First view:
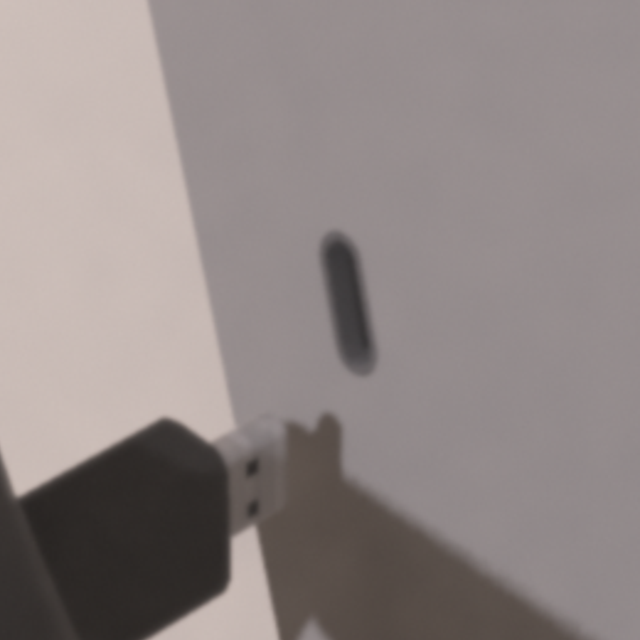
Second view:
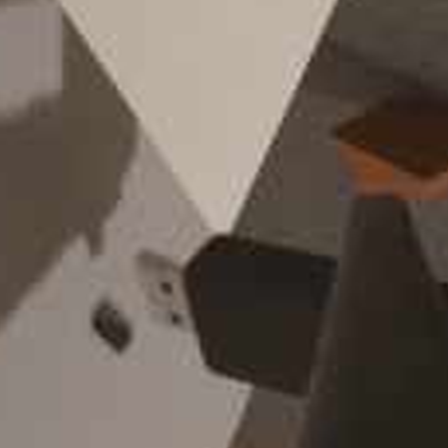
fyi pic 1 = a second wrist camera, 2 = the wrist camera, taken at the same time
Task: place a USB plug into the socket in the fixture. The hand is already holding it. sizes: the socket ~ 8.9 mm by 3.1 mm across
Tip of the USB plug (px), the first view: (277, 458)
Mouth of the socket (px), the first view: (348, 304)
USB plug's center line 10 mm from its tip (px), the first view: (164, 523)
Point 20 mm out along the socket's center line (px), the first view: (105, 390)
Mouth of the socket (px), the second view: (112, 327)
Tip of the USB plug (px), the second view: (149, 286)
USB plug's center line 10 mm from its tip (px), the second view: (241, 310)
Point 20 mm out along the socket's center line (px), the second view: (295, 384)
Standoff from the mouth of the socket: 7 mm
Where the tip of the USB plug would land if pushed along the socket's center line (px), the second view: (86, 268)
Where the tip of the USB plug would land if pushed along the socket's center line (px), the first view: (351, 429)
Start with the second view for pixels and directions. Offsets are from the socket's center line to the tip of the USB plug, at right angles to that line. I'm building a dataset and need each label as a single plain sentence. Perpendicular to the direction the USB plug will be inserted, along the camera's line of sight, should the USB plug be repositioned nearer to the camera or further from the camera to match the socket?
It should be repositioned further from the camera.
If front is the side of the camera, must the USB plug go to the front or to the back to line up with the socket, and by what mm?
To the back, 8 mm.
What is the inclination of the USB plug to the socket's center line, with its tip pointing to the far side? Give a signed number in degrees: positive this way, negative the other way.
+8
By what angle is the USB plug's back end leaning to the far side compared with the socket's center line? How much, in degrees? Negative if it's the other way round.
-8
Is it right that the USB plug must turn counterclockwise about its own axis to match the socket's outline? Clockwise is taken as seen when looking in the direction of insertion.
Yes
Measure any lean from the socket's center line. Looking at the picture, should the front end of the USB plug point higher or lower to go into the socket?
higher
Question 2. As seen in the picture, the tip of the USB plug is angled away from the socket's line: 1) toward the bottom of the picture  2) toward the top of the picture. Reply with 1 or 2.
1
